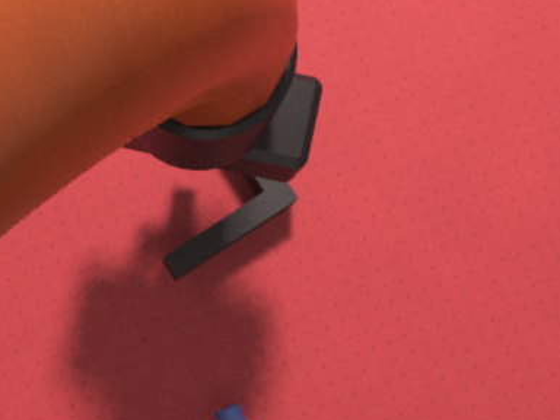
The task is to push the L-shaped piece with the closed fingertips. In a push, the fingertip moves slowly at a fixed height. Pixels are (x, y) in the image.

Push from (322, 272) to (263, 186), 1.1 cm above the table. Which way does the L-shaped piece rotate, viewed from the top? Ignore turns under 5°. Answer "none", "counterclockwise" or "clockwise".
counterclockwise
